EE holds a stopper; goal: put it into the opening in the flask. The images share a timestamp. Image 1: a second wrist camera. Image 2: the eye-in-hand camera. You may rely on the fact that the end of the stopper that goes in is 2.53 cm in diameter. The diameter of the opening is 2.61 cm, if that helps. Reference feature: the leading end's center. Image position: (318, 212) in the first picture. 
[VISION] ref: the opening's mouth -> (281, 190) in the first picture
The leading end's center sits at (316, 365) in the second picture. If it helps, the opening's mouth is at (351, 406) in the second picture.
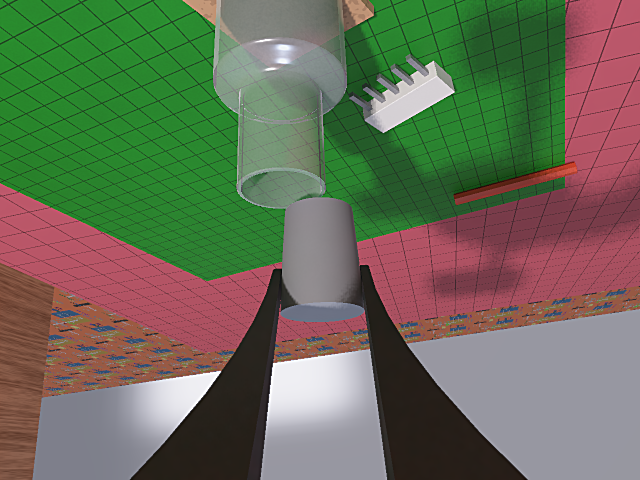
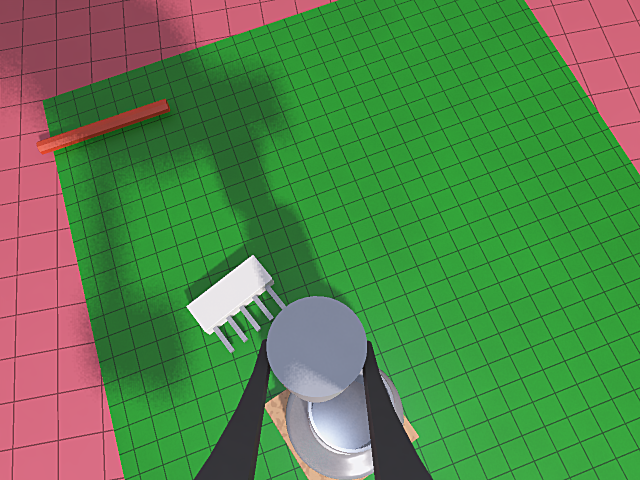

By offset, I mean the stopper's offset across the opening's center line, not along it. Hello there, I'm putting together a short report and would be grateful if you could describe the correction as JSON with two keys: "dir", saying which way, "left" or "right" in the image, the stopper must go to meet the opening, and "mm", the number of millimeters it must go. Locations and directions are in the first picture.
{"dir": "left", "mm": 12.2}
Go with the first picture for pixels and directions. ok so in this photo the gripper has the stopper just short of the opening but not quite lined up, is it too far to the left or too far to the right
too far to the right
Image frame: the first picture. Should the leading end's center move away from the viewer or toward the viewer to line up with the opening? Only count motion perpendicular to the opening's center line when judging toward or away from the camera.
Toward
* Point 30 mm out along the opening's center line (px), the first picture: (282, 279)
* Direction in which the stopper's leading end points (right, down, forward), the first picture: [-0.03, -0.93, 0.36]
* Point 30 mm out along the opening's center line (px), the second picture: (358, 396)
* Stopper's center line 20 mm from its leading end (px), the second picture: (316, 354)
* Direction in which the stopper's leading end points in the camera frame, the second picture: [-0.01, 0.38, 0.93]
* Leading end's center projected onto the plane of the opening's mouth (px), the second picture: (316, 367)
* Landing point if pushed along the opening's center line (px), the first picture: (318, 204)
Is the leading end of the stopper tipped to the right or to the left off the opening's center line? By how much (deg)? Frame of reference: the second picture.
0°
